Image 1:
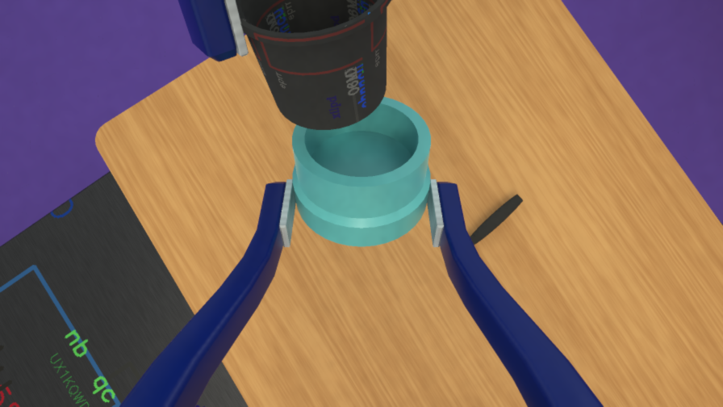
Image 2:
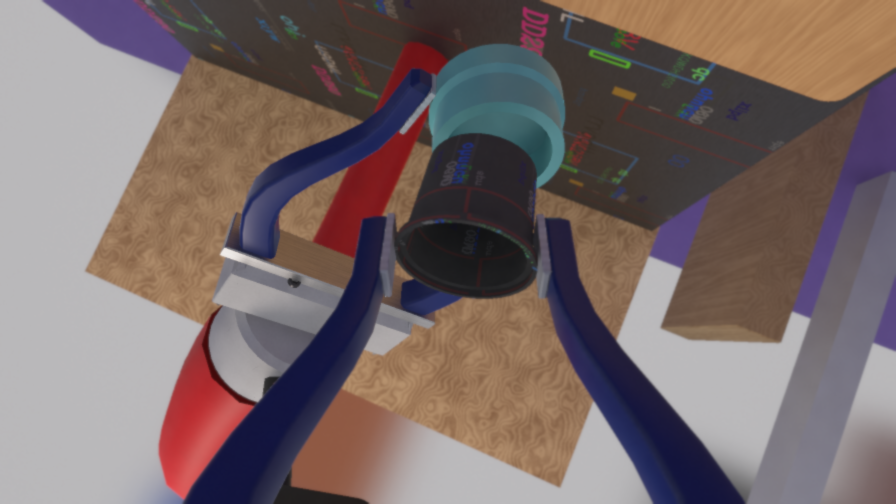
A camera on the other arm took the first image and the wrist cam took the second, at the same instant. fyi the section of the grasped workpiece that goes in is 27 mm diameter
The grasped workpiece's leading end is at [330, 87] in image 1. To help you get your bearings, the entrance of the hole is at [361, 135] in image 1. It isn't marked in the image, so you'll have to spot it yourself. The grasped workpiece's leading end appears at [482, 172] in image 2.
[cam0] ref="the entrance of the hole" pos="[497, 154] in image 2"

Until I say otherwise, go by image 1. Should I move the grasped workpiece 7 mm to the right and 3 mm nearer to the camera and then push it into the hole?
Not yet. Swing the grasped workpiece's tail end 6° to the right and 8° further from the camera, pivoting on its leading end. Then make that move, and guide it straight in.
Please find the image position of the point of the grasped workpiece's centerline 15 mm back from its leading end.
[319, 34]
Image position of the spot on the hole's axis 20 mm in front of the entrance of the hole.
[361, 67]
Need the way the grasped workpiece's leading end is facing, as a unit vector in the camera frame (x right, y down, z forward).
[0.09, 0.53, 0.84]
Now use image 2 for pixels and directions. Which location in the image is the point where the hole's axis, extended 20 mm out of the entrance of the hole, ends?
[499, 211]
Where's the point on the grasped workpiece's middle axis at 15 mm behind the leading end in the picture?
[472, 220]
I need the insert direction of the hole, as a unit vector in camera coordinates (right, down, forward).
[0.03, -0.81, 0.59]
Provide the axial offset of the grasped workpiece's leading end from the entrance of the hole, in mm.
13 mm
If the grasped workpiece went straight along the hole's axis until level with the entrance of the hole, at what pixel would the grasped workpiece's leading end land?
[481, 136]
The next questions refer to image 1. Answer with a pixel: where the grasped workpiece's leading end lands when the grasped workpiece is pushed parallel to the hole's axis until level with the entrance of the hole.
[332, 129]
